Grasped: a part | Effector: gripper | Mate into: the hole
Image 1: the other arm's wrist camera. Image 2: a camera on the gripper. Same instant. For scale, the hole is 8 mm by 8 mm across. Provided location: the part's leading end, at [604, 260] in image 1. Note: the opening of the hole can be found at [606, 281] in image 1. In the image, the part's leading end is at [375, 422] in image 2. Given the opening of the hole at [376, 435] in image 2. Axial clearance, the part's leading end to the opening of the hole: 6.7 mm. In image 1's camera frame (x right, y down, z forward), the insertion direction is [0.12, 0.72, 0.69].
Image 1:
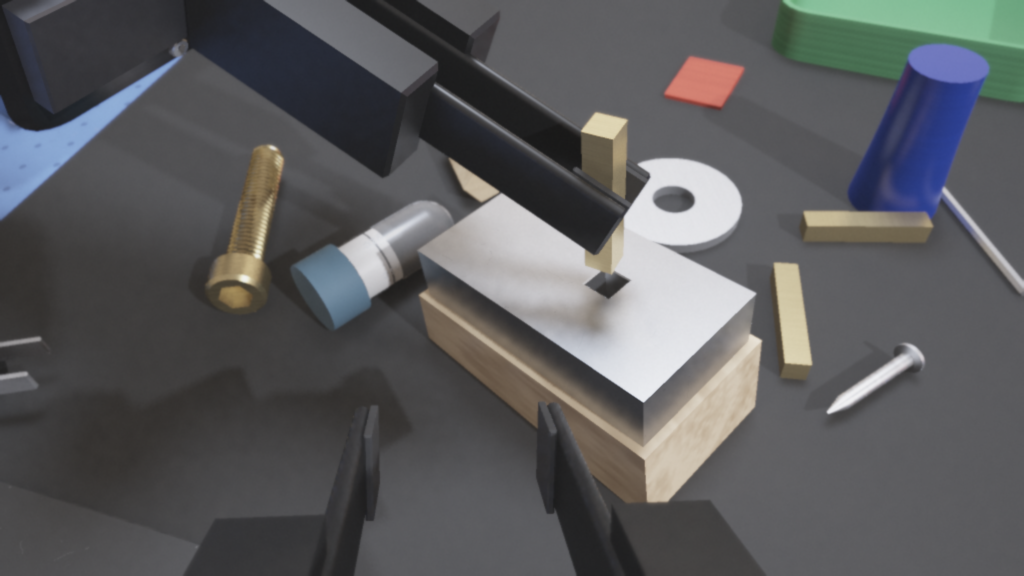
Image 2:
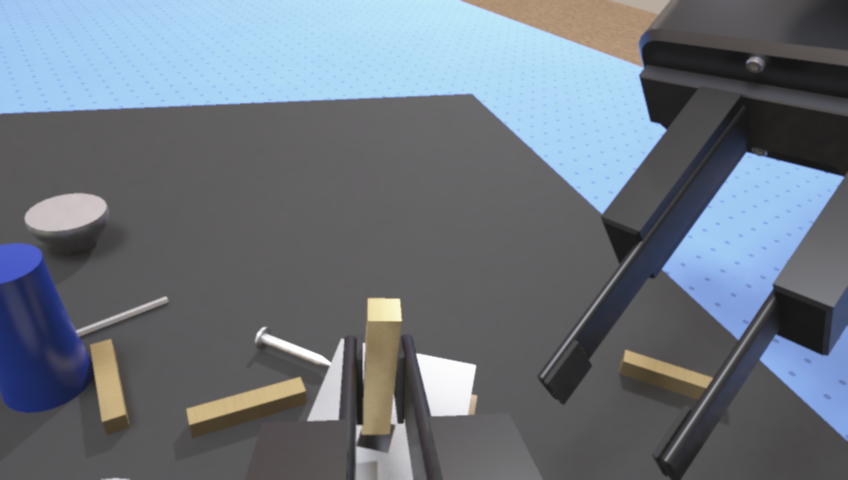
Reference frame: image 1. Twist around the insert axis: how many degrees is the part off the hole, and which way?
16°, counterclockwise

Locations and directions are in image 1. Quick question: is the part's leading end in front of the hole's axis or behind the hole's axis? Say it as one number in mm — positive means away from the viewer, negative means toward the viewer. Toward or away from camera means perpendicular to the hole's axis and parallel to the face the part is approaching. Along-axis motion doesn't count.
1

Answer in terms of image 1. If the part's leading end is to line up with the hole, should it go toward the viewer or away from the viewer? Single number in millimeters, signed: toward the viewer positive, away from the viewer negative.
1

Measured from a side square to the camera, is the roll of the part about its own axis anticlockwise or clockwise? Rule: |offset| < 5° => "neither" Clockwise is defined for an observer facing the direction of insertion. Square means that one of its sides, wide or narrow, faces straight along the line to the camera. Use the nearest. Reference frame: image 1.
clockwise

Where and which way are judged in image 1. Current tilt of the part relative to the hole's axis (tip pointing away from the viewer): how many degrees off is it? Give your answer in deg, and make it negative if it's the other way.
3

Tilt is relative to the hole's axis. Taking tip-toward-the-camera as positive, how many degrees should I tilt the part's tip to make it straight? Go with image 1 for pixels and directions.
3 degrees

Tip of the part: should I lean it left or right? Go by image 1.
Right.

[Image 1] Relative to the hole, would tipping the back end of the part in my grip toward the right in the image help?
No

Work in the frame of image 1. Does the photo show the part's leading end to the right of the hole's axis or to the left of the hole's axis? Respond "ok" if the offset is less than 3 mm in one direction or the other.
ok
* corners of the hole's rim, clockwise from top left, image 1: [584, 283], [605, 266], [629, 280], [608, 298]
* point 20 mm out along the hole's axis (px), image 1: [604, 219]
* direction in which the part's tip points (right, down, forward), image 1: [0.09, 0.68, 0.73]
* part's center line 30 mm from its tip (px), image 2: [381, 338]
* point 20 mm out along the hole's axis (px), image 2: [377, 388]
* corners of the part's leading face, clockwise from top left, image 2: [361, 411], [388, 411], [389, 434], [361, 434]
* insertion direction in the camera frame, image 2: [-0.07, 0.78, 0.62]
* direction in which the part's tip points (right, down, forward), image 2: [-0.10, 0.81, 0.58]
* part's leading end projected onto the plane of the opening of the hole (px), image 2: [375, 437]
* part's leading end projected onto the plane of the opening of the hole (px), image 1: [605, 280]

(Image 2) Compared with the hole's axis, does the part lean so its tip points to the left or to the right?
left
